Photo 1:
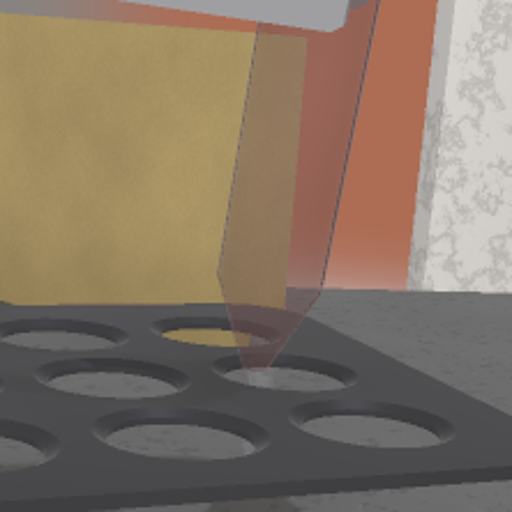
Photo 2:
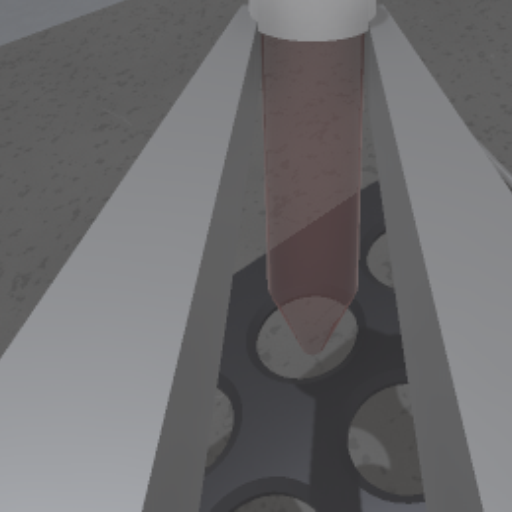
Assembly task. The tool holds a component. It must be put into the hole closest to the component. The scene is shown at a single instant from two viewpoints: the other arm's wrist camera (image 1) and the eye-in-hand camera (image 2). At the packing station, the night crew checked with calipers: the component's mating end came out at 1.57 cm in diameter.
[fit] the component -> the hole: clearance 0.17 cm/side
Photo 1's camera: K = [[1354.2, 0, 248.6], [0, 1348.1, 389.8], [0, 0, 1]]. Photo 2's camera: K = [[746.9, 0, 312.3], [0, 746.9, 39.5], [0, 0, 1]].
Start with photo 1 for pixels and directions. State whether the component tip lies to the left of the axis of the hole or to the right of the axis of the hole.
Left
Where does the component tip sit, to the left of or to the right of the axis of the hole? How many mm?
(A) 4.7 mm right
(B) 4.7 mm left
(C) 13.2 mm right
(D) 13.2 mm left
B
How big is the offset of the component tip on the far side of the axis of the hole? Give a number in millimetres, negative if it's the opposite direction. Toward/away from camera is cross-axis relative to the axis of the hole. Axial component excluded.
-0.6
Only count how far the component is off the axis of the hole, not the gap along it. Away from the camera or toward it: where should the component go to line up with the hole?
Away from it
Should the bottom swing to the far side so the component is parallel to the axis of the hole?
No
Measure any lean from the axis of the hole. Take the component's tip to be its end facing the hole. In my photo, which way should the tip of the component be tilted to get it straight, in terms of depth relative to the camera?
Toward the camera
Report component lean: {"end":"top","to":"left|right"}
{"end":"top","to":"right"}
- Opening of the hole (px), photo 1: (284, 371)
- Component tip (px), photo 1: (254, 366)
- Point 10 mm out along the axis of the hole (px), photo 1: (290, 307)
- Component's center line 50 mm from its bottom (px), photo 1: (313, 38)
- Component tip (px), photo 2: (312, 346)
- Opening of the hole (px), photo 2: (305, 330)
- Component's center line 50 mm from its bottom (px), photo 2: (312, 94)
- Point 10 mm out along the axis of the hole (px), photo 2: (295, 291)
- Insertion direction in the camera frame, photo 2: [0.18, 0.87, 0.46]
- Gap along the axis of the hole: 0.6 mm
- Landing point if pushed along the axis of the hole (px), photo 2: (313, 349)
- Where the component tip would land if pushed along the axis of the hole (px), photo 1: (254, 369)
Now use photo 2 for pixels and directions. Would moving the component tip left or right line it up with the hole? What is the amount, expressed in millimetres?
Left, 0.5 mm
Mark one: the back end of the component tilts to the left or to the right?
right
